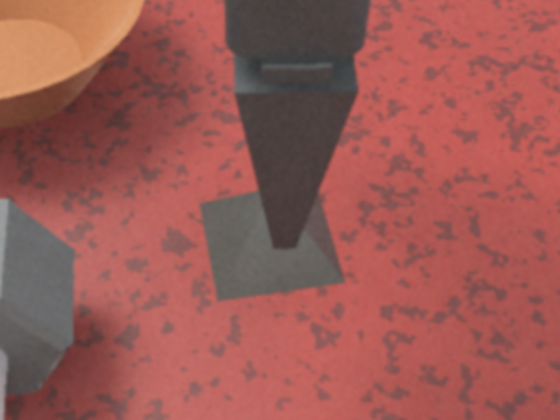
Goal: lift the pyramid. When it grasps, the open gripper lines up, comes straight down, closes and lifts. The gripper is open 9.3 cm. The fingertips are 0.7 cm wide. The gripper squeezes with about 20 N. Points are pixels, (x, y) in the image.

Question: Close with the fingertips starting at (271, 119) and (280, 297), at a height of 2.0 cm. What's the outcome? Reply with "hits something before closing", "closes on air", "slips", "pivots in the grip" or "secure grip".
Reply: slips
